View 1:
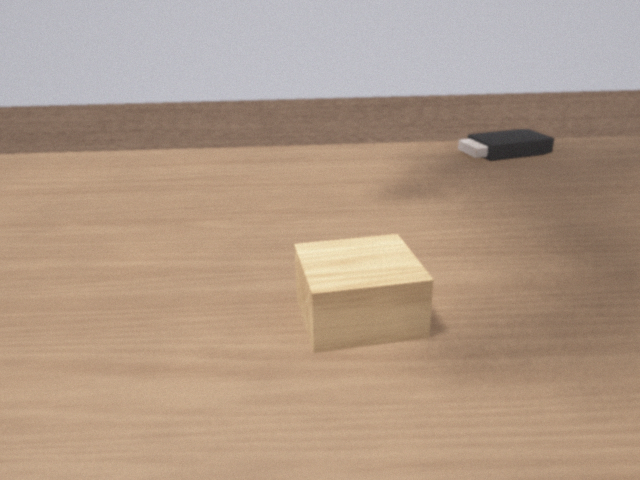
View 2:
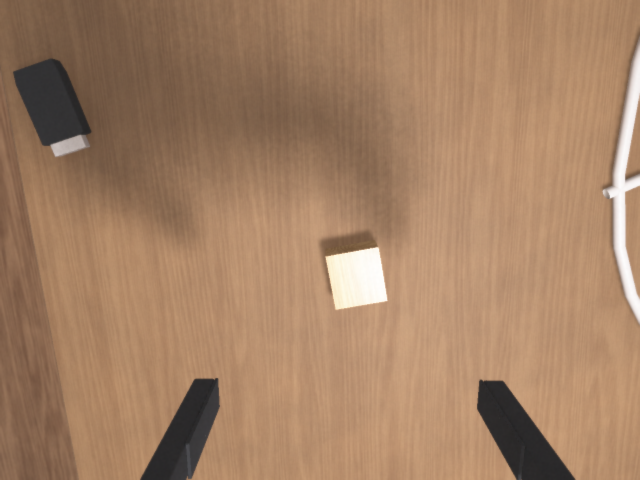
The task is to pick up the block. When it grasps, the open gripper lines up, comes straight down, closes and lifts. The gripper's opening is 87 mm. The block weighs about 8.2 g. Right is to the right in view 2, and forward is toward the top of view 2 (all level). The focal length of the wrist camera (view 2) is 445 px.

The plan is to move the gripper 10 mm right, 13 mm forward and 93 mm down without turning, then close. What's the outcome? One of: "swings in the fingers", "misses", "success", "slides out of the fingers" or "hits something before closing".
success
